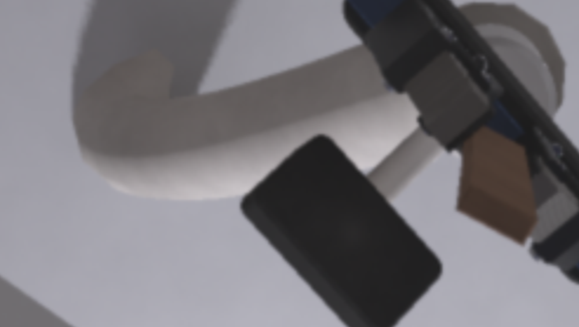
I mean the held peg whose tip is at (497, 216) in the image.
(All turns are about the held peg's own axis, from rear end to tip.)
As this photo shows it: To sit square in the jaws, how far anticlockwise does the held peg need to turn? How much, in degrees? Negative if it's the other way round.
-21
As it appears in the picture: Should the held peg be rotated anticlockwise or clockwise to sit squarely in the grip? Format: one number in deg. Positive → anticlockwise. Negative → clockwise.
-21
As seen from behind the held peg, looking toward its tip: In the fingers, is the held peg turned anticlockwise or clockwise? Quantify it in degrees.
21° clockwise
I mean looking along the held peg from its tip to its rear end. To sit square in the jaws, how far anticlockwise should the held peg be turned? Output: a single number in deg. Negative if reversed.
-21
